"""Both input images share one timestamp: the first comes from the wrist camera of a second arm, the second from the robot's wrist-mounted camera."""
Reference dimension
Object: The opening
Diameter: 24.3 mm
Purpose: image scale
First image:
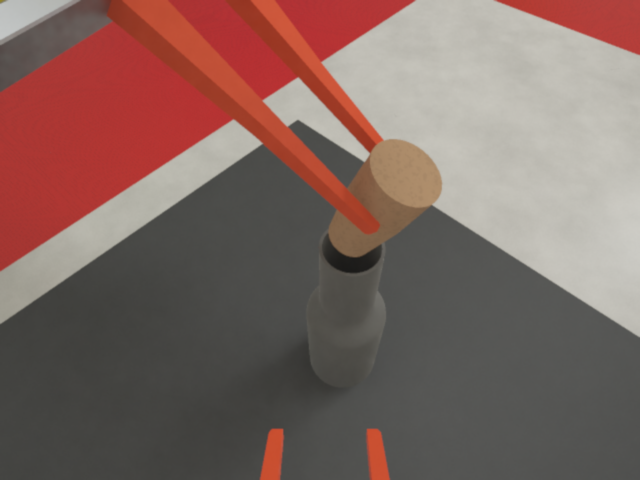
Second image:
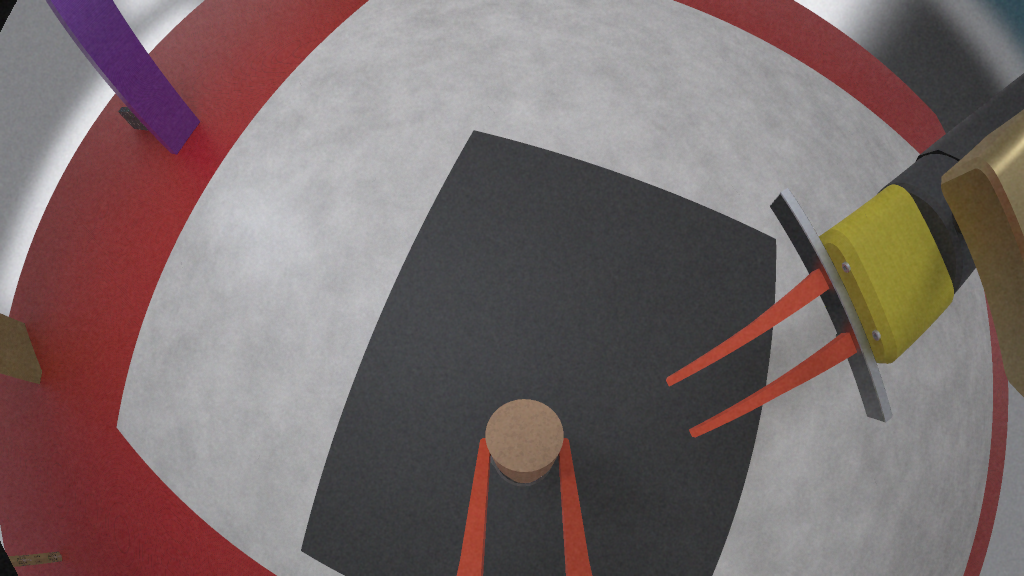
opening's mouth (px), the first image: (352, 247)
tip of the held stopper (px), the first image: (350, 235)
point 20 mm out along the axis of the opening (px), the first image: (354, 216)
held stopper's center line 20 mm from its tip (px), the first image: (373, 209)
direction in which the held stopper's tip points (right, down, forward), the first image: [-0.35, 0.45, 0.82]
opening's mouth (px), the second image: (523, 458)
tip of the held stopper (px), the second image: (524, 463)
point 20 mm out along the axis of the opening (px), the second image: (525, 465)
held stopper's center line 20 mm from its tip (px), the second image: (524, 451)
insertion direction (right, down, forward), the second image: [-0.05, 0.32, 0.94]
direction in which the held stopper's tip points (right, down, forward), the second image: [0.00, 0.65, 0.76]
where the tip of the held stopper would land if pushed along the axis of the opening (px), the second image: (523, 460)
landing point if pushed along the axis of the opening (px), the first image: (349, 246)
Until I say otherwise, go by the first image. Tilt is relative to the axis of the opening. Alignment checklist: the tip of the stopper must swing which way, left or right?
right
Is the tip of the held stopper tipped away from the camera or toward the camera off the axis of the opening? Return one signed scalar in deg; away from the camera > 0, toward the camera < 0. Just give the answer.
4
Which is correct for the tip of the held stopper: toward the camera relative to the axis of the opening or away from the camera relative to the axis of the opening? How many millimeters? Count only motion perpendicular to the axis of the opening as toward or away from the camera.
0 mm
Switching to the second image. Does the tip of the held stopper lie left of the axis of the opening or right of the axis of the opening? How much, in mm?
0 mm
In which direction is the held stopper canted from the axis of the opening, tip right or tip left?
right
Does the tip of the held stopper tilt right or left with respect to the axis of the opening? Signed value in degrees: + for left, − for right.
-3
